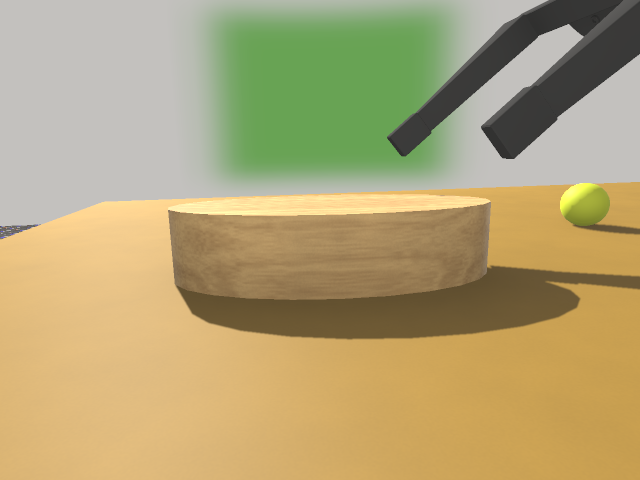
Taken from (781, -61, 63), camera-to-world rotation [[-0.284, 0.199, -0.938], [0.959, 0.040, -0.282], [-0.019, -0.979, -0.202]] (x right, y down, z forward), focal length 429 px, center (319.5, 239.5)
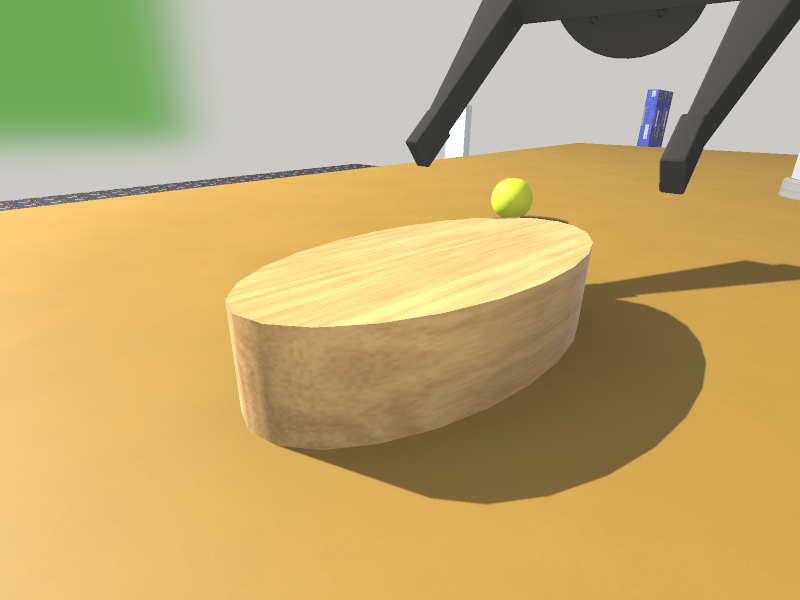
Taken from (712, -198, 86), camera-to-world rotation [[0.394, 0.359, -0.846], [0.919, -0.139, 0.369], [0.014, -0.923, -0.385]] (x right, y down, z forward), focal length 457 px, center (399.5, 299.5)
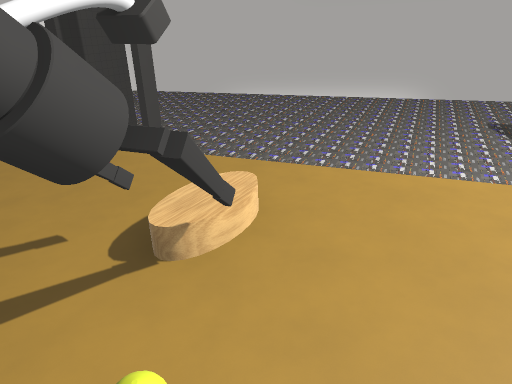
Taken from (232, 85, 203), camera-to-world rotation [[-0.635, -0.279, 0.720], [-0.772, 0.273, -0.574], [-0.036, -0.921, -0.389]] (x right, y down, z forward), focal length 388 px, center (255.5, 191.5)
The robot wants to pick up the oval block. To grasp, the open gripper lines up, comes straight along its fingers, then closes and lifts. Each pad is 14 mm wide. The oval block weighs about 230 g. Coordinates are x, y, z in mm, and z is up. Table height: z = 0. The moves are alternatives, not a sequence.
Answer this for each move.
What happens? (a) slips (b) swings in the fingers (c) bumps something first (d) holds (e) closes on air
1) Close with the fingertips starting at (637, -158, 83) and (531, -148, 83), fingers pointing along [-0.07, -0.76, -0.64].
e
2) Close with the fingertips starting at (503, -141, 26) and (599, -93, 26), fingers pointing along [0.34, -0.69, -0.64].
c
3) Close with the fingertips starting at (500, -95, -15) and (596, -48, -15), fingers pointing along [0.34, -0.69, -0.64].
c
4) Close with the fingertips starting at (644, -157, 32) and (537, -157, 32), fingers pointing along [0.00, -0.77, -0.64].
c
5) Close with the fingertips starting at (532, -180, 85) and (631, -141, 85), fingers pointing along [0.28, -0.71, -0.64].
e
